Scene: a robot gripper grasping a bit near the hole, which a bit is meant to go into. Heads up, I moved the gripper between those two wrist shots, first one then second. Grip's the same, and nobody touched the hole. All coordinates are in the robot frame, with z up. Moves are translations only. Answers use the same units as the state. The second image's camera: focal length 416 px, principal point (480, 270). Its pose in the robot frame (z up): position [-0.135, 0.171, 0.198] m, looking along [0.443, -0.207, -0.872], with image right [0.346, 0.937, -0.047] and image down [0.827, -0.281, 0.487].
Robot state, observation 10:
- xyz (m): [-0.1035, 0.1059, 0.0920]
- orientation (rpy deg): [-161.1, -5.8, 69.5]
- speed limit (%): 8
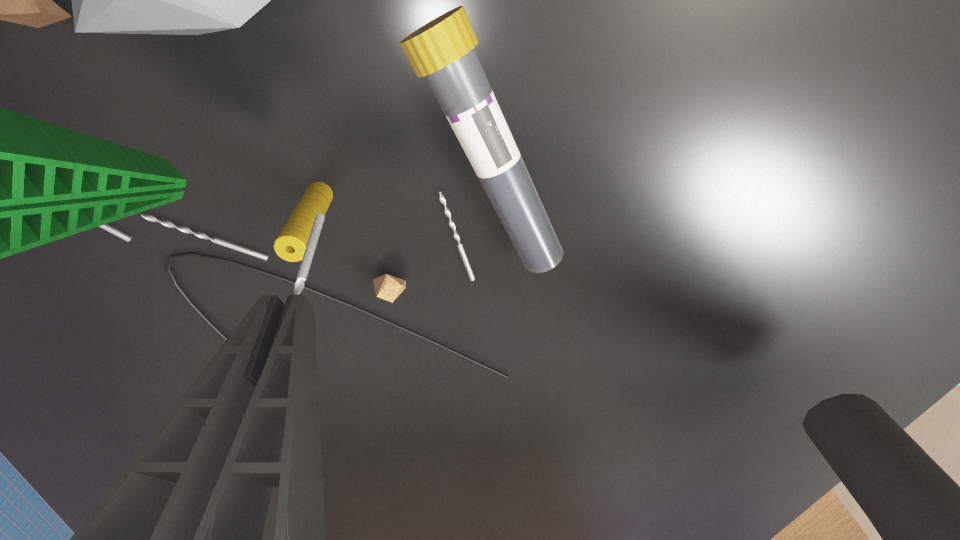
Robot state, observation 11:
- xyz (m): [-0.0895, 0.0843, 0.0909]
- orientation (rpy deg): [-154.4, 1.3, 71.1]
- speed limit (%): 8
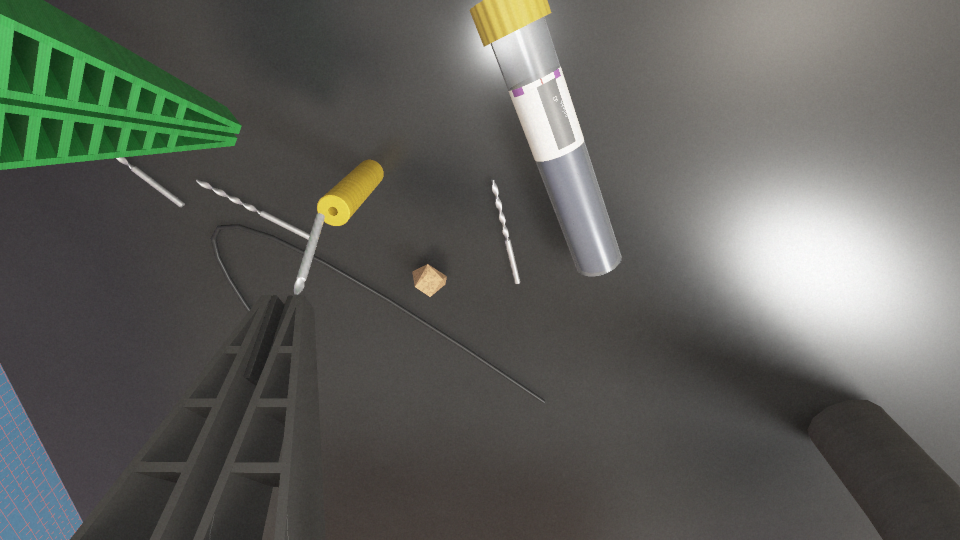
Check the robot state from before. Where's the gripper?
[-0.0895, 0.0843, 0.0909]
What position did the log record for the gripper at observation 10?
[-0.1035, 0.1059, 0.0920]
